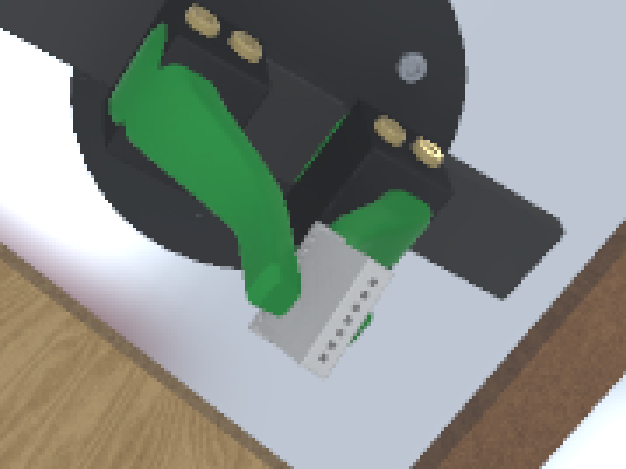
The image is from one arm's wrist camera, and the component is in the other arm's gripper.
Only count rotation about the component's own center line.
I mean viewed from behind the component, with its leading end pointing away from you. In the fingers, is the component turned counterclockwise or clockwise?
counterclockwise
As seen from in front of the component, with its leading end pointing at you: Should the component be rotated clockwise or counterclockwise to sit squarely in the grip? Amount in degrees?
counterclockwise, 5°
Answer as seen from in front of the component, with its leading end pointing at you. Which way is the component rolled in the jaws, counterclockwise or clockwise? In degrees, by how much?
clockwise, 5°
